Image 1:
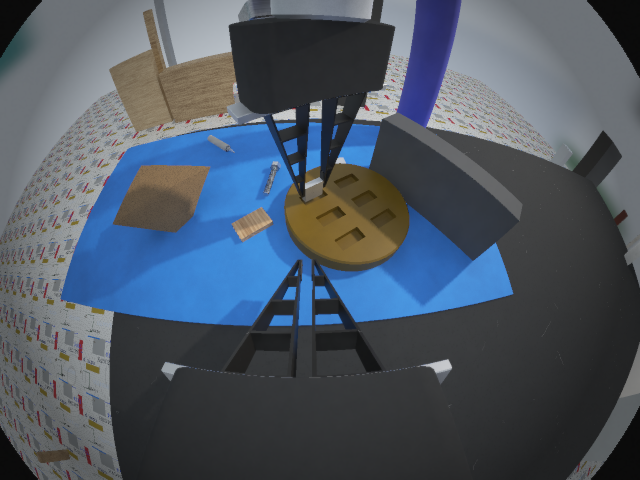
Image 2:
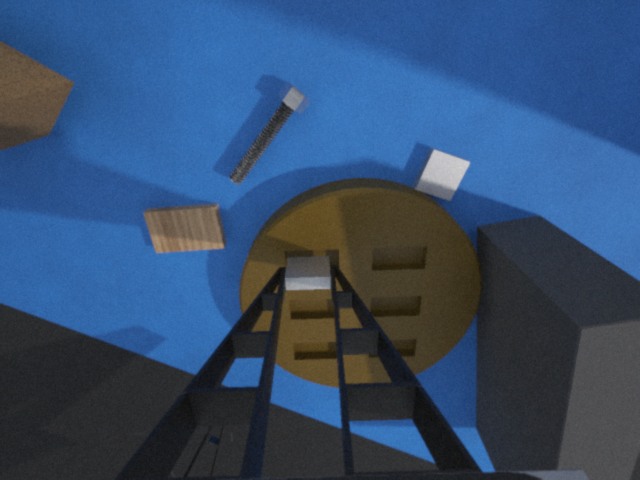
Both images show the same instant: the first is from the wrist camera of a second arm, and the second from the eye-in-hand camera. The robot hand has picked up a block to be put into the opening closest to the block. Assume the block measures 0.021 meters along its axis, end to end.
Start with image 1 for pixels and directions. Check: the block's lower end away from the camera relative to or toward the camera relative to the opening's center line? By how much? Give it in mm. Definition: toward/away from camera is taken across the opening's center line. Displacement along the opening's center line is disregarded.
1 mm toward

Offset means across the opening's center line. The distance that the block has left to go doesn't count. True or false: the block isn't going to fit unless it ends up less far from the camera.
False

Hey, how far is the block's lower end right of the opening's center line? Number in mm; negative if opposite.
-2

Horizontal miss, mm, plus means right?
-2 mm
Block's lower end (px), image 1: (312, 196)
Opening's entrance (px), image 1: (313, 196)
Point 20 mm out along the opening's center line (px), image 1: (314, 183)
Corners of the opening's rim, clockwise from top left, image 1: (298, 197), (320, 187), (328, 195), (305, 205)
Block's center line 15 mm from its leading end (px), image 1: (312, 187)
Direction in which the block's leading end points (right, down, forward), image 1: [-0.04, 0.50, 0.87]
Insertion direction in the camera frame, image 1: [-0.04, 0.50, 0.87]
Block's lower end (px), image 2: (308, 262)
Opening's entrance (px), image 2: (312, 261)
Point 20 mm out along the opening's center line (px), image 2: (311, 281)
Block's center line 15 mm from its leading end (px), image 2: (308, 276)
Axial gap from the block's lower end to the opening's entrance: 1 mm
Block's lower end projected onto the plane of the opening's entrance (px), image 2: (308, 261)
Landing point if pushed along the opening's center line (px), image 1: (312, 196)
